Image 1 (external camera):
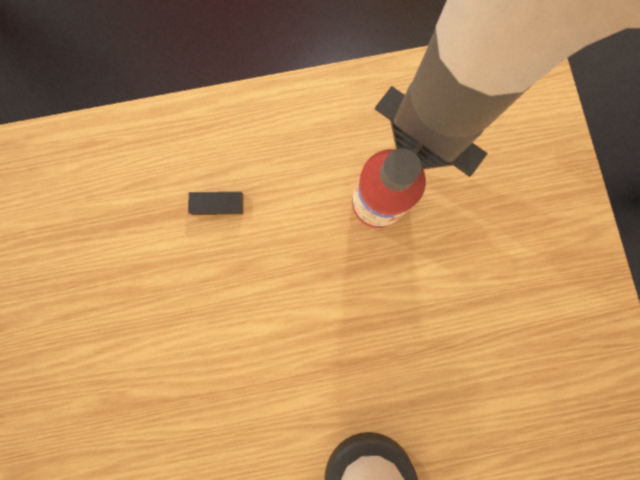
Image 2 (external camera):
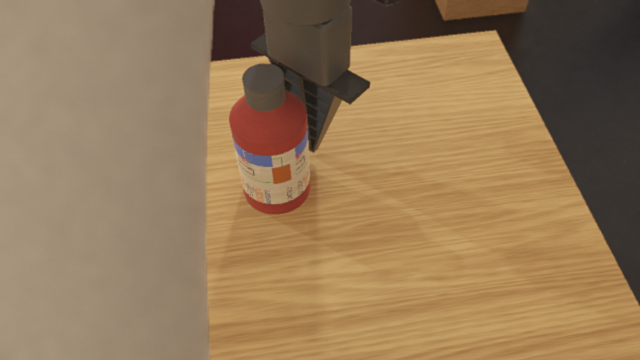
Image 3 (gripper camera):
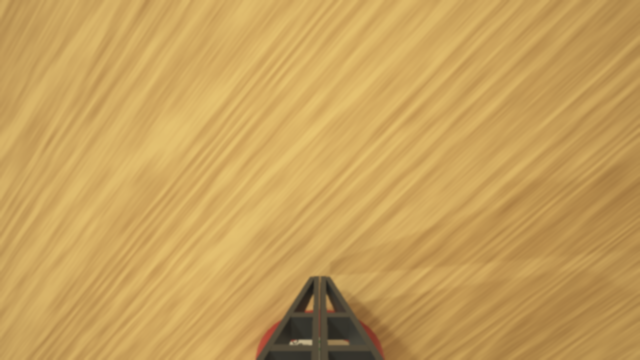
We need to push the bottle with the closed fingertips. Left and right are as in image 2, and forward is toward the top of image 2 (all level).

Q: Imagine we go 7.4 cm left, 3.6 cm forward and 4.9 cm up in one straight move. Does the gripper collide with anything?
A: No.
